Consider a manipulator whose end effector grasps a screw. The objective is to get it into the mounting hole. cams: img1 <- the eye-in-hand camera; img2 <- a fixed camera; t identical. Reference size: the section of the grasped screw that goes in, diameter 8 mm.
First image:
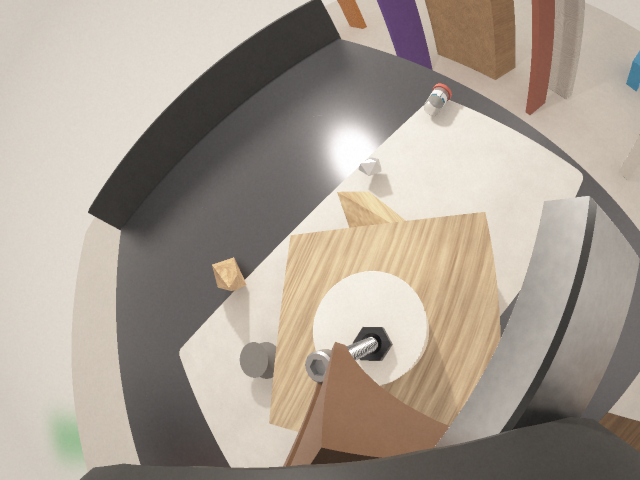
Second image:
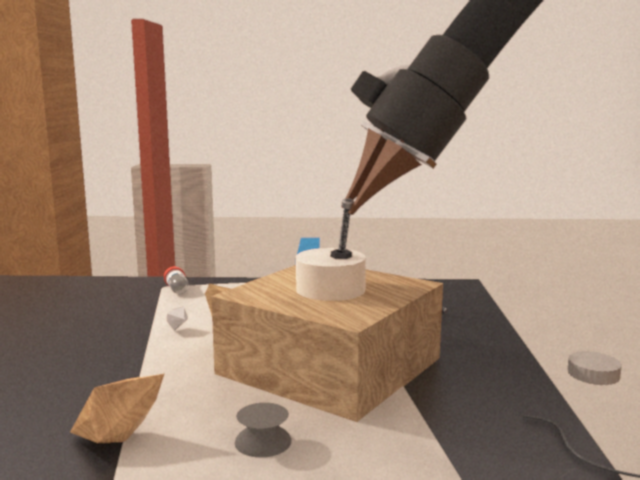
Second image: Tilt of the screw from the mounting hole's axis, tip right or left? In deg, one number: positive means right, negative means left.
-6

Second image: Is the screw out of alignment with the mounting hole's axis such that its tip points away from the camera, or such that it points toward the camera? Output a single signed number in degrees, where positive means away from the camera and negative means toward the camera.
12

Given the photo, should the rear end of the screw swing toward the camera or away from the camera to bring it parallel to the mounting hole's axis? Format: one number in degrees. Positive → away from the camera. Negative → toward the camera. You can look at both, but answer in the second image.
12

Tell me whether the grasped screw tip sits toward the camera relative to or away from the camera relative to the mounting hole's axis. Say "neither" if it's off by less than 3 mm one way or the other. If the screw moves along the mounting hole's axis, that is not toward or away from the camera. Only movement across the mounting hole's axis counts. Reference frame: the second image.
neither

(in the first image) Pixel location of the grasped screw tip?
[371, 344]

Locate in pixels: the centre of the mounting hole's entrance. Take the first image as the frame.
[371, 343]

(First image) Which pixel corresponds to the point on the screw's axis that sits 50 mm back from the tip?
[320, 366]

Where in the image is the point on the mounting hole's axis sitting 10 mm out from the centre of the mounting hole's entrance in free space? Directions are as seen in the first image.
[366, 343]

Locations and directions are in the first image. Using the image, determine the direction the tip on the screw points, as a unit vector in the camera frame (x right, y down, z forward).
[0.54, 0.18, 0.82]

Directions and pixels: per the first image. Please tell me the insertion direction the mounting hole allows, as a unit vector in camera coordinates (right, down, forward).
[0.43, 0.39, 0.81]

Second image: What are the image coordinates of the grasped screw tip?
[341, 249]

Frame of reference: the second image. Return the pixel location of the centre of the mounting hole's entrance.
[341, 251]

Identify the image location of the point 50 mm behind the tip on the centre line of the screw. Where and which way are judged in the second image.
[348, 202]

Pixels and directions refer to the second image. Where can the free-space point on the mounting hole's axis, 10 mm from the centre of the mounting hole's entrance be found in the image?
[341, 241]

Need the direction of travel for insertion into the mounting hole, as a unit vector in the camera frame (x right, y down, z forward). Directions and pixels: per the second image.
[0.00, 0.97, 0.23]

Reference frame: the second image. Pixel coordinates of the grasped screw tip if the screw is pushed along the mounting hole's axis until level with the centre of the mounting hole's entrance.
[341, 251]

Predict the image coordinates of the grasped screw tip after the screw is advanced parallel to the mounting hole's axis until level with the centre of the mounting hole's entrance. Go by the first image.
[372, 344]
